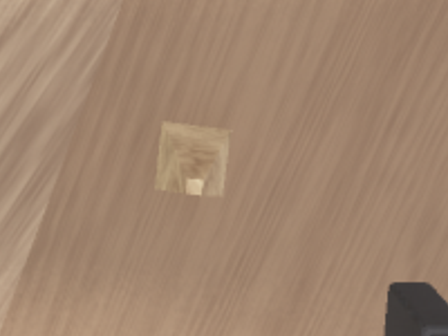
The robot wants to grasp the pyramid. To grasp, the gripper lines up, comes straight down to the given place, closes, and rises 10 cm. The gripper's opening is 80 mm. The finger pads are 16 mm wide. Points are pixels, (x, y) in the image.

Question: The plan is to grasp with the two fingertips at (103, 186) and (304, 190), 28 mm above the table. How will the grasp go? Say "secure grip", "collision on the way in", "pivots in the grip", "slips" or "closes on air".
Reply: secure grip
